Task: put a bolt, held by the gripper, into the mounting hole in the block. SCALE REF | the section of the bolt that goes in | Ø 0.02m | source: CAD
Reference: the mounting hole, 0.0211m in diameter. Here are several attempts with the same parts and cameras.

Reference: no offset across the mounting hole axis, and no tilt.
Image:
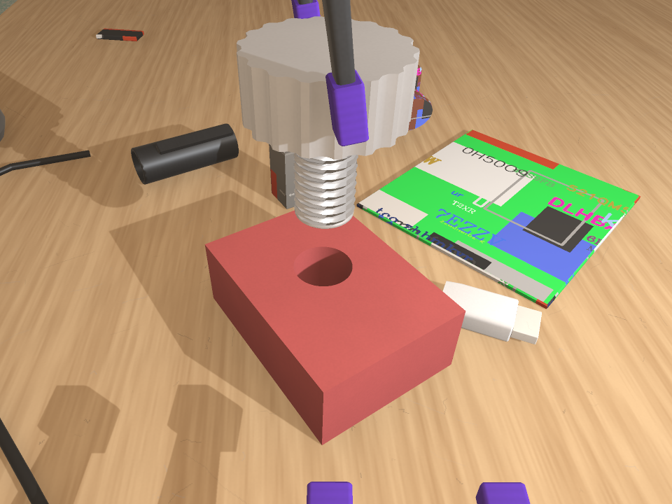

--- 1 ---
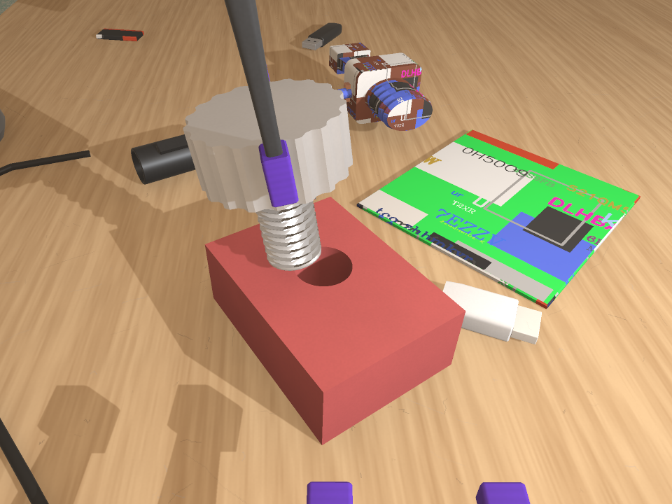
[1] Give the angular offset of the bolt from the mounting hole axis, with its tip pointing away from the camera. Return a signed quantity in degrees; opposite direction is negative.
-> -3

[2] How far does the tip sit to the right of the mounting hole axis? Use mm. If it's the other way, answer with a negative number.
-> -10
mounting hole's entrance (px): (323, 265)

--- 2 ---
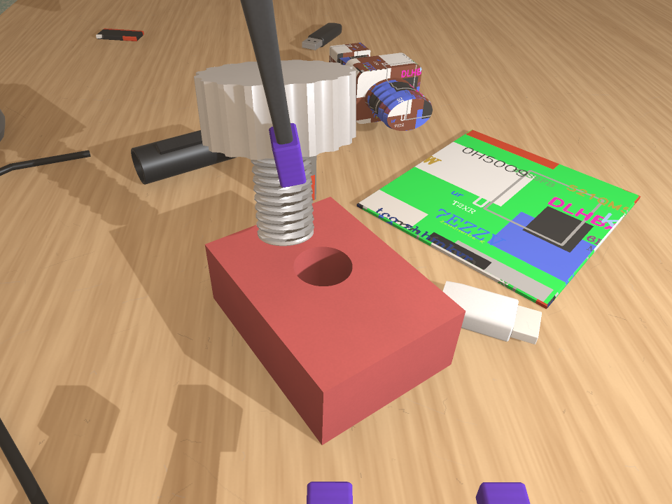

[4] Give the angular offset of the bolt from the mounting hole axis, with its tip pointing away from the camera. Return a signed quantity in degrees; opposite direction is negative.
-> -14

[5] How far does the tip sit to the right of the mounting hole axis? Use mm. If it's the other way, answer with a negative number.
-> -13
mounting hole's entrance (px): (323, 265)
